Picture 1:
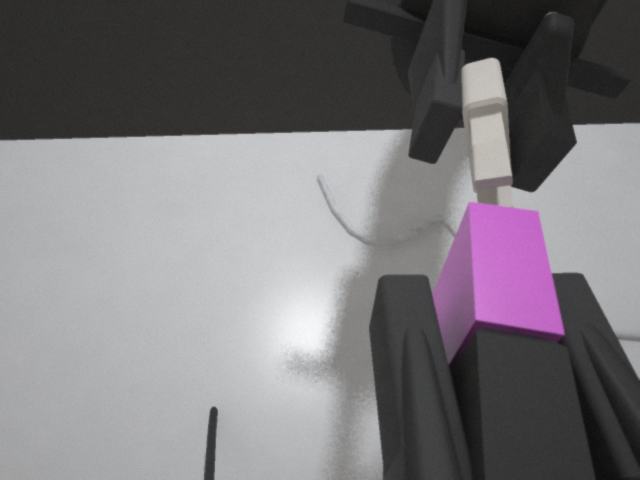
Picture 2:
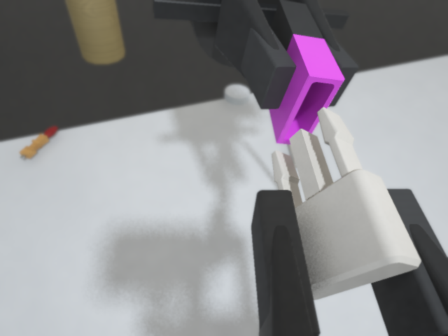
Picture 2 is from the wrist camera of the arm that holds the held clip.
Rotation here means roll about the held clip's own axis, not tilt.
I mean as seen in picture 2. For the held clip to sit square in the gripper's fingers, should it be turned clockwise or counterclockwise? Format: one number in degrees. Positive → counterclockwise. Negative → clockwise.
31

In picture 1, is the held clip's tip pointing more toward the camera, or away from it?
toward

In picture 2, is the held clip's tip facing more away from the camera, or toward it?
away

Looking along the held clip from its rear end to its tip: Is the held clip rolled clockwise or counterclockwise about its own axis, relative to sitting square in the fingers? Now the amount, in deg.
31° clockwise

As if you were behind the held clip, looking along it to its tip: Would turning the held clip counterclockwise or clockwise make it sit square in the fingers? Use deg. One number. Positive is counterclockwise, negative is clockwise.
31
